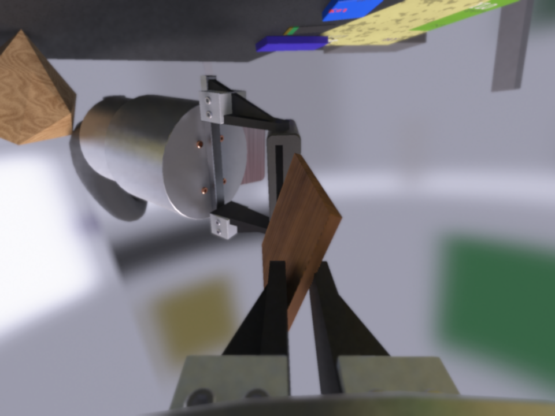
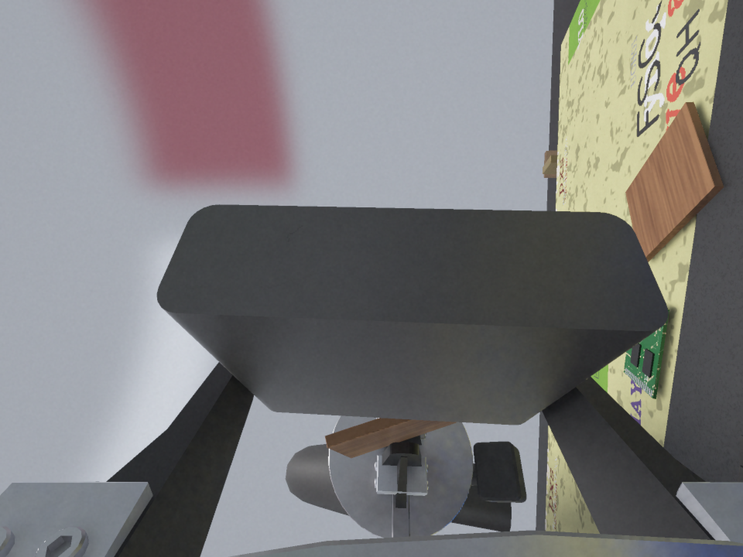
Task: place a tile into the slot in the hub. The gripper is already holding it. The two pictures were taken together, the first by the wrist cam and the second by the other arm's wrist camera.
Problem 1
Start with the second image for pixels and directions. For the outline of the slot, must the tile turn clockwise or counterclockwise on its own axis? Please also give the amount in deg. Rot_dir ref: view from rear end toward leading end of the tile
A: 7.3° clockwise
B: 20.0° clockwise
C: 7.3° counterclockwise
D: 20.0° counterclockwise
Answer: D
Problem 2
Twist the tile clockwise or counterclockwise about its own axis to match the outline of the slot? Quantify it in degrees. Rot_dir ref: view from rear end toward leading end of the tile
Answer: counterclockwise, 20.0°
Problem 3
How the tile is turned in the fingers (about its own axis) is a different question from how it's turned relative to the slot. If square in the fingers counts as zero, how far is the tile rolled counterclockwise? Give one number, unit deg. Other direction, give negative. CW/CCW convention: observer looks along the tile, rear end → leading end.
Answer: -18.6
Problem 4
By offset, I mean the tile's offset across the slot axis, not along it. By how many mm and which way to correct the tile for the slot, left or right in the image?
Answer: 3.3 mm left
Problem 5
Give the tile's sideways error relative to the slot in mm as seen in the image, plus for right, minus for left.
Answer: +3.3 mm
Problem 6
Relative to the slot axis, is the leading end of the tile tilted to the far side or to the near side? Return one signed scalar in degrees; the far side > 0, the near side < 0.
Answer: -4.9
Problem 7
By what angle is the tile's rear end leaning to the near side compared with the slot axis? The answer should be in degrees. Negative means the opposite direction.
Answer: -4.9
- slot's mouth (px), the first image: (279, 188)
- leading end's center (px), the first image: (280, 202)
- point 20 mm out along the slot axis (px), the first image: (279, 203)
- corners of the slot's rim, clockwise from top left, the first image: (275, 144), (282, 144), (284, 227), (277, 227)
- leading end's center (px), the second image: (405, 415)
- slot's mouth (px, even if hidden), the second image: (396, 391)
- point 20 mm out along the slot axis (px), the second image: (395, 410)
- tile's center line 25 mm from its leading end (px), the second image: (404, 425)
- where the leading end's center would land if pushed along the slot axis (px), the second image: (409, 390)
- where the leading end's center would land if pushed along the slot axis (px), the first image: (280, 183)
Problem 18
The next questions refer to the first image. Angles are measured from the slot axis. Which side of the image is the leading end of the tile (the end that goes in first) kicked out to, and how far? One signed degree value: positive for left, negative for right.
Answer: 4.7°
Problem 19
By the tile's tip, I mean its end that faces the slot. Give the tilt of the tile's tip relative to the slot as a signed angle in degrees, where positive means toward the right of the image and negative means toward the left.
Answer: -4.7°
